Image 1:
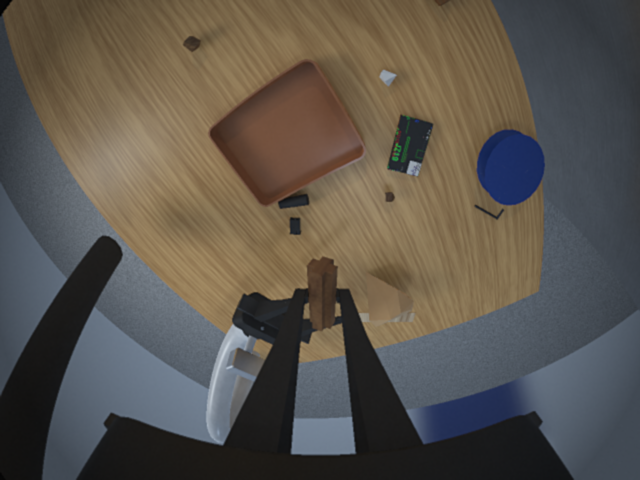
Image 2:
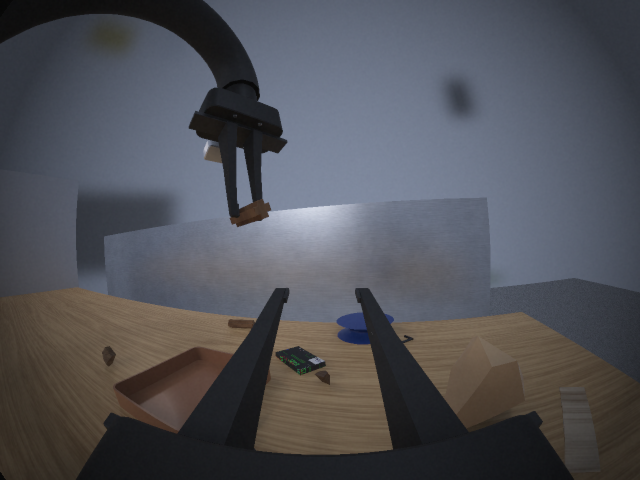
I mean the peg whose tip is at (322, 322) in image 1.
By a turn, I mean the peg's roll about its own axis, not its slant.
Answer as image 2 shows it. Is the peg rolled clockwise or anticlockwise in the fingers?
anticlockwise

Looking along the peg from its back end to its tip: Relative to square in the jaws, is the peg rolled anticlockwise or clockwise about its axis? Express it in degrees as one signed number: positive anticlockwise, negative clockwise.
-26

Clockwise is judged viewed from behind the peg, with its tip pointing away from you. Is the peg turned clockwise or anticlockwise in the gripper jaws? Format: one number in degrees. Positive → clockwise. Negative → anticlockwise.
26

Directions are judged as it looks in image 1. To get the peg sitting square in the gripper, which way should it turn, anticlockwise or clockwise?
anticlockwise

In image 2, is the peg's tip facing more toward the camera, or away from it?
toward
